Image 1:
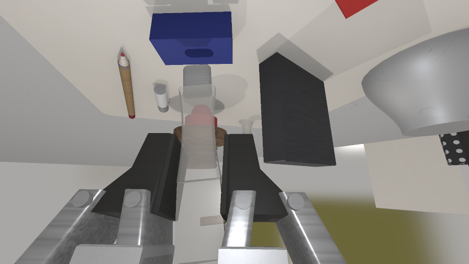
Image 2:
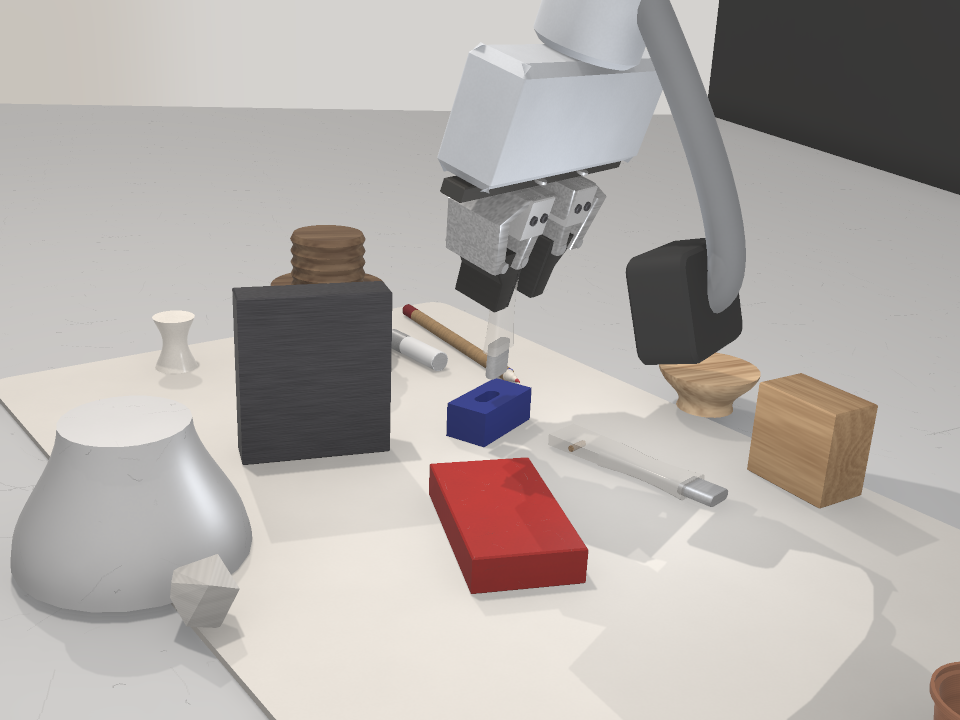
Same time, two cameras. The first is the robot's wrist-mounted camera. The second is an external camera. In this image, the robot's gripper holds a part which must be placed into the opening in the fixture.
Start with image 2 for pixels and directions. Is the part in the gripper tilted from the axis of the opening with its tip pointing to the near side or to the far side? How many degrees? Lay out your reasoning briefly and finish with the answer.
Tip at (496, 373)
30 mm back along its center line: (501, 312)
If it were straight, that would be at (499, 309)
The difference has a component of 2.5 px to the near side
At about 0.69 px/mm, that's 2.5 / 0.69 = 3.6 mm
Its rear end leans asin(3.6 / 30) = 7° that way, so its tip points to the far side
Answer: Far side, 7°
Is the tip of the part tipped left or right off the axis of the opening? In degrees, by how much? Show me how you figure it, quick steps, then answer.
Tip at (496, 373)
30 mm back along its center line: (501, 312)
If it were straight, that would be at (499, 309)
The difference has a component of 2.4 px right
At about 2.3 px/mm, that's 2.4 / 2.3 = 1.0 mm
Its rear end leans asin(1.0 / 30) = 2° that way, so its tip points left
Answer: Left, 2°
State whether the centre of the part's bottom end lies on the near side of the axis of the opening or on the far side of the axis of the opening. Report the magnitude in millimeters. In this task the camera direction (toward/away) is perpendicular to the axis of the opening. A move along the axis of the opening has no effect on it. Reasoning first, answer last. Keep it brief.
Image 2: tip at (496, 373), opening at (487, 396)
Image 1: tip at (197, 68), opening at (199, 53)
Let g be the gap along the axis, d the offset away from image 2's camera, and s the offset to the right in image 2
s ≈ 3.5 mm
In image 2 it looks 10.3 mm out along the axis: 0.93 g + 0.38 d = 10.3
In image 1 it looks -0.6 mm across the axis (right is positive): -0.7 d - 0.71 s = -0.6
Solving: g = 12.2 mm, d = -2.7 mm
Answer: Near side, 2.7 mm
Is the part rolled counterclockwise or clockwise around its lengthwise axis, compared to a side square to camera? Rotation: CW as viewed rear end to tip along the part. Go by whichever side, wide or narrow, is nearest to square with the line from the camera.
Clockwise
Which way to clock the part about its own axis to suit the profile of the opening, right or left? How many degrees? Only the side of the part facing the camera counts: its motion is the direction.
Right, 1°
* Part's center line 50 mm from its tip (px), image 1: (199, 169)
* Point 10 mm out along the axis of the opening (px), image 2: (488, 375)
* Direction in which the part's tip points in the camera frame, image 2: [-0.07, 0.89, 0.46]
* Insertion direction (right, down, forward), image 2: [-0.04, 0.94, 0.34]
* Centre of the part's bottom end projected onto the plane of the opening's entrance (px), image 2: (494, 399)
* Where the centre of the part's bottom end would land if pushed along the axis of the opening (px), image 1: (198, 47)
